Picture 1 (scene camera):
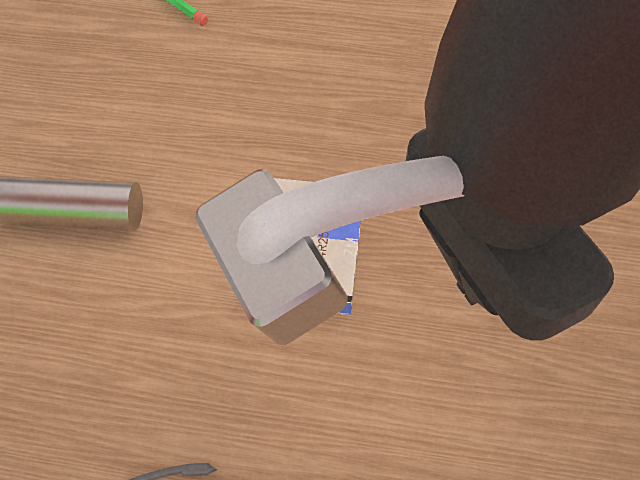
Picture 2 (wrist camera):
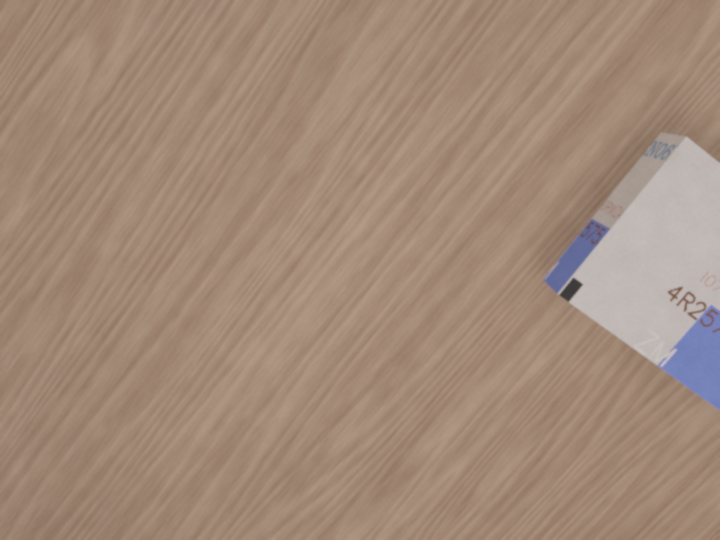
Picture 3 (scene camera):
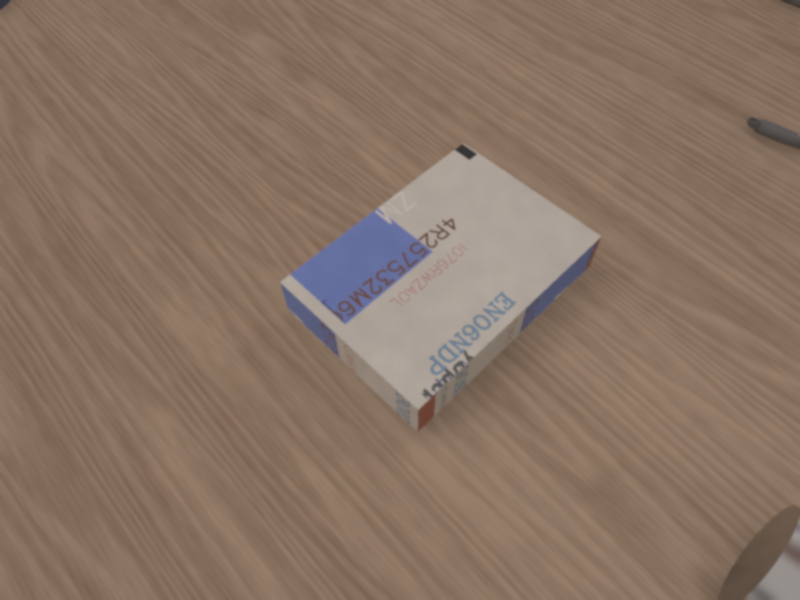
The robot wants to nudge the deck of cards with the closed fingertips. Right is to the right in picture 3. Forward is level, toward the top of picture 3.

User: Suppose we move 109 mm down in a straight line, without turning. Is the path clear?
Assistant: Yes.
